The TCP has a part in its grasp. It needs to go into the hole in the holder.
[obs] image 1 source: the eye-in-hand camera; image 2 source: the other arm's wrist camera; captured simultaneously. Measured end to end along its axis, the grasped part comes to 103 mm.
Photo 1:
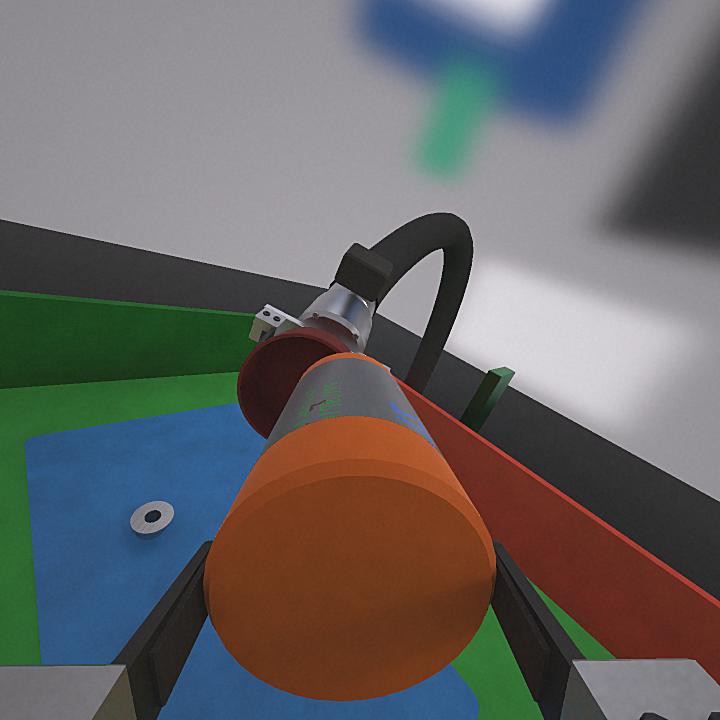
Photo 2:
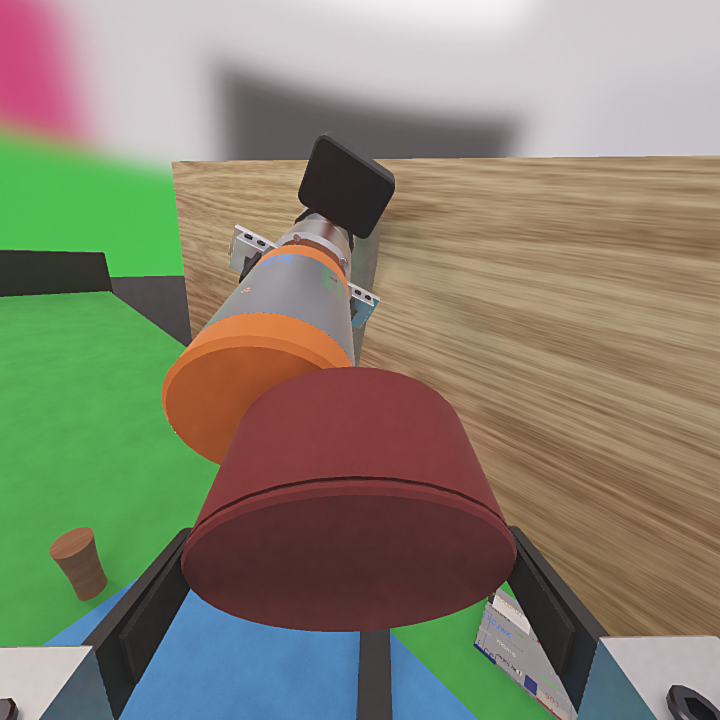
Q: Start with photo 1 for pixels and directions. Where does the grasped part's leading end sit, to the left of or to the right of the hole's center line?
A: right
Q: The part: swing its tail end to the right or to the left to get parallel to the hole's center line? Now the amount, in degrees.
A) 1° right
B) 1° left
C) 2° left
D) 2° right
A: C
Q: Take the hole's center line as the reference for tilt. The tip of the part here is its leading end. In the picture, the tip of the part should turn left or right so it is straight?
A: right
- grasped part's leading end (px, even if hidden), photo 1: (347, 403)
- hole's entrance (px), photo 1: (298, 393)
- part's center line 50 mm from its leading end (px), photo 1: (349, 452)
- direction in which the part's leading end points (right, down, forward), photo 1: [-0.06, -0.22, 0.97]
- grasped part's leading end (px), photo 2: (264, 422)
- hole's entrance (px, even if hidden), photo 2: (351, 457)
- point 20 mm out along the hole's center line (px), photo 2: (351, 411)
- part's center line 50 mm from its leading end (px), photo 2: (287, 339)
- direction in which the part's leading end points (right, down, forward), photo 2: [0.07, 0.57, -0.82]
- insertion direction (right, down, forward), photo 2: [0.03, 0.55, -0.83]
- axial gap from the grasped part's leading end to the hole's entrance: 5.8 mm
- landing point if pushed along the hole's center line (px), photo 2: (259, 437)
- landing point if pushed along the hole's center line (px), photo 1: (347, 400)
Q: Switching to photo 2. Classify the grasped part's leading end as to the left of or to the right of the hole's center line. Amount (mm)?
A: left, 27.9 mm
